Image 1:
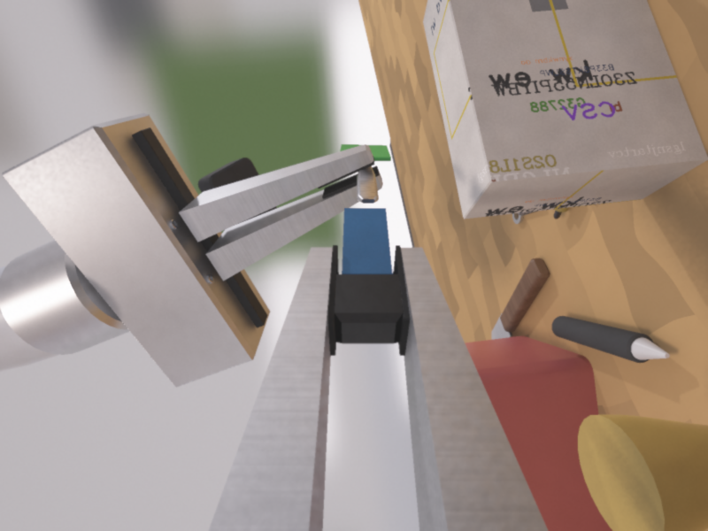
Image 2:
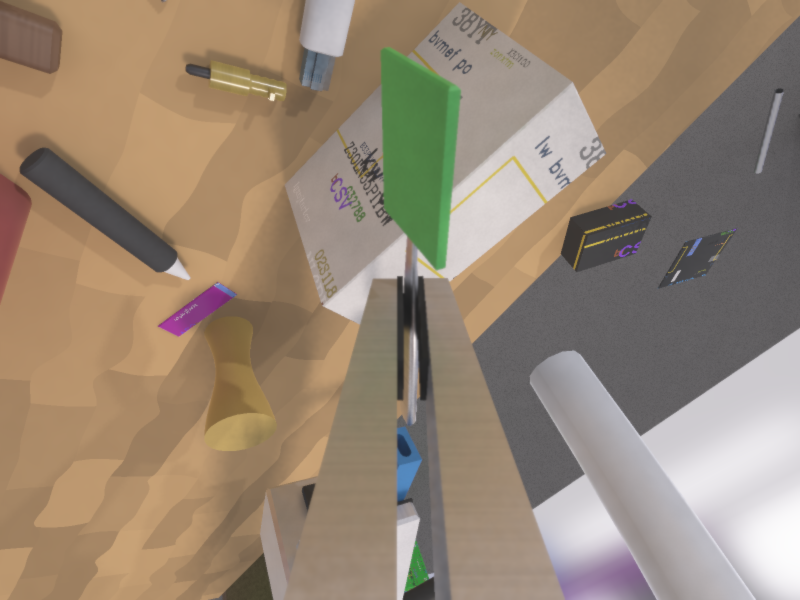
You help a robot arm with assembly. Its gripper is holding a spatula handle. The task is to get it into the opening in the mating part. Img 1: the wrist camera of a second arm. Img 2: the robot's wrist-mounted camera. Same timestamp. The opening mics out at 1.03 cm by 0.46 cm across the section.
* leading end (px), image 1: (368, 201)
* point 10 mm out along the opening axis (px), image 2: (408, 428)
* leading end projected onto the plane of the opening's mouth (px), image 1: (369, 220)
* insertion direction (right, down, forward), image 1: [0.00, 0.66, -0.75]
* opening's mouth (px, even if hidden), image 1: (364, 218)
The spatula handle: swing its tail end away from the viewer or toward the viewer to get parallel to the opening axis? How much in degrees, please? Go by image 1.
toward, 14.9 degrees
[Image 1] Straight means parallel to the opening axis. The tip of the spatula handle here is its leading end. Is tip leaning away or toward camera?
toward
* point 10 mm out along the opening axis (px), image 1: (364, 204)
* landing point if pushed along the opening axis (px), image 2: (398, 442)
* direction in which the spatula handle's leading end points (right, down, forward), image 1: [-0.01, 0.45, -0.90]
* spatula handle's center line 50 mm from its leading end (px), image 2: (410, 321)
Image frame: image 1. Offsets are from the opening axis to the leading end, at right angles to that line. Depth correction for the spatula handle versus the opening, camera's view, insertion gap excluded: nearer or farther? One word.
nearer
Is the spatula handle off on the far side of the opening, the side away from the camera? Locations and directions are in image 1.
Yes
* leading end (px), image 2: (407, 419)
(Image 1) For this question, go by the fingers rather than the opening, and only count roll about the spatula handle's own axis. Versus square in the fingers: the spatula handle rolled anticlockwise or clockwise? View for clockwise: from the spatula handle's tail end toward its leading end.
anticlockwise
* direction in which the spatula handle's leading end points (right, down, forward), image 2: [0.00, 0.75, 0.66]
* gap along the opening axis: 13 mm
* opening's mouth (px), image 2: (402, 445)
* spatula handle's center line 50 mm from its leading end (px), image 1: (365, 171)
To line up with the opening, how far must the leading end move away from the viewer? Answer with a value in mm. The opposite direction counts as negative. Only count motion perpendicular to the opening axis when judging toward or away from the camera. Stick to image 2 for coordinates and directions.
-1
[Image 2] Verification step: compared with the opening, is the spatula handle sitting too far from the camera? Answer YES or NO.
YES
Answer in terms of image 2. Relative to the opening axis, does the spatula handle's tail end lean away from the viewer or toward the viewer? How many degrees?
toward, 9.9 degrees
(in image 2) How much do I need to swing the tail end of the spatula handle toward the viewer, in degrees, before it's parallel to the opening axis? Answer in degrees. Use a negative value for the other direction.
-9.9
